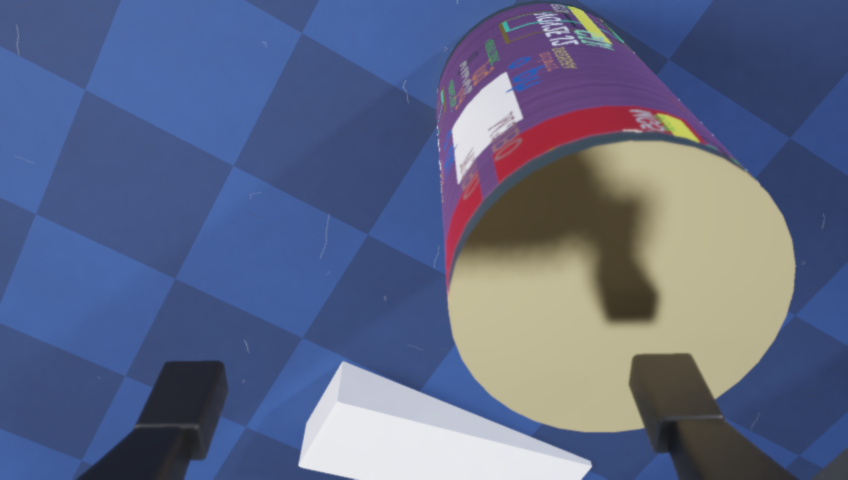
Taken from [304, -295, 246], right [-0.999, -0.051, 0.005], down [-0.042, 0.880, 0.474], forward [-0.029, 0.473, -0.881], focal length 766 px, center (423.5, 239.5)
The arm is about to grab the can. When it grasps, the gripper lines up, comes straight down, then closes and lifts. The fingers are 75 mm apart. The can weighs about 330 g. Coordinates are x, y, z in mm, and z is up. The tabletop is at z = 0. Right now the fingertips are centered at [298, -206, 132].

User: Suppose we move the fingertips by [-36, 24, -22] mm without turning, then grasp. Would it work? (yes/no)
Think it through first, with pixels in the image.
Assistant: Open fingertips: [415, 403] and [744, 398]
Their height above the table: 110 mm
Way in: clear.
The fingers overlap it by 12 mm from their tips.
They meet a corner or a slope.
That's too steep for friction to hold.
Answer: no
